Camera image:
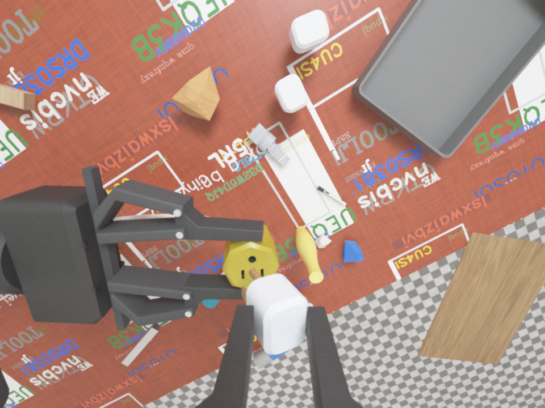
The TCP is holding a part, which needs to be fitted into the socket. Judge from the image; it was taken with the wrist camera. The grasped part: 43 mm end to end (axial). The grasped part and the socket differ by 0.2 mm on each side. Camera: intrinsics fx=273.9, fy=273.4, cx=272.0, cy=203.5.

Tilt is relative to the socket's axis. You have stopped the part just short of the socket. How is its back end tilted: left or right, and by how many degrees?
Right, 20°

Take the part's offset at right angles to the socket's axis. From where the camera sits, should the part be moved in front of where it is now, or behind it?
behind

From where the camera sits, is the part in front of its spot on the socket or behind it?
in front

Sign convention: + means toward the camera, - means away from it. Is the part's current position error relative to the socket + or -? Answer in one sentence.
The error is +.
